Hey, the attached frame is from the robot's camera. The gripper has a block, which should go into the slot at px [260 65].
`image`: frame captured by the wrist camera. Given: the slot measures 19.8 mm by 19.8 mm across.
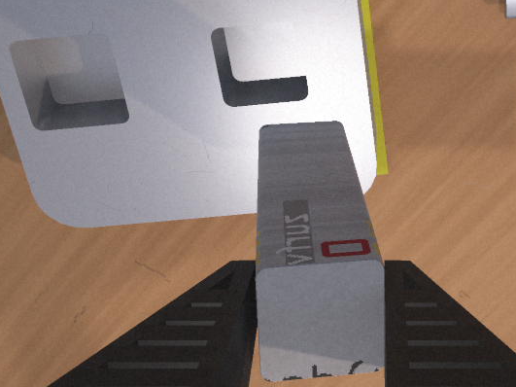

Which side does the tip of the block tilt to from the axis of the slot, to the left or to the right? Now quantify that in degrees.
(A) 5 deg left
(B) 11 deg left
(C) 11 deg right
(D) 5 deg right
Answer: A
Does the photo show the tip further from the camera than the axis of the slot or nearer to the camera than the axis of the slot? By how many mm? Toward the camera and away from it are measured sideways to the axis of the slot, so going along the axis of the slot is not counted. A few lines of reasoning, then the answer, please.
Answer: Tip at [302, 162], slot at [260, 65]
Gap along the axis ≈ 10.3 mm
Pushed straight in, it lands at [306, 138]
Its miss has a component of 62.4 px further from the camera
Scale that way ≈ 3.85 px/mm
Offset = 62.4 / 3.85 = 16.2 mm
Answer: 16.2 mm further
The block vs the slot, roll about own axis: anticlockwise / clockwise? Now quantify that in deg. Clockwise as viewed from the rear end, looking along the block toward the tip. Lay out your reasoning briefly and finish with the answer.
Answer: Across its tip, its midline runs from [260, 164] to [344, 159]
Matched to the slot, that would run from [260, 168] to [344, 155]
So it's rolled about 6° clockwise
Answer: 6 deg clockwise
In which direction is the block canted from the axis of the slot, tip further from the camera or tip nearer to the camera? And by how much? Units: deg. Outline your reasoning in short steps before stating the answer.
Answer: Tip at [302, 162]
50 mm back along its center line: [316, 275]
If it were straight, that would be at [278, 324]
The difference has a component of 49.4 px nearer to the camera
At about 4.85 px/mm, that's 49.4 / 4.85 = 10.2 mm
Its rear end leans asin(10.2 / 50) = 12° that way, so its tip points further from the camera
Answer: 12 deg further
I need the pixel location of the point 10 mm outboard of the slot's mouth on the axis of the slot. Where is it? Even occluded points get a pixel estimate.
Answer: [254, 84]
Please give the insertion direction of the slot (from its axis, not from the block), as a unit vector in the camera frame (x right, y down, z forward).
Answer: [0.00, -0.40, 0.92]
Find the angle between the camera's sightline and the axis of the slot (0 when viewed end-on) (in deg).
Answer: 26
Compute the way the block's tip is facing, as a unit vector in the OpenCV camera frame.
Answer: [-0.13, -0.22, 0.97]
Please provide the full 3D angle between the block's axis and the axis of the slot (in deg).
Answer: 13
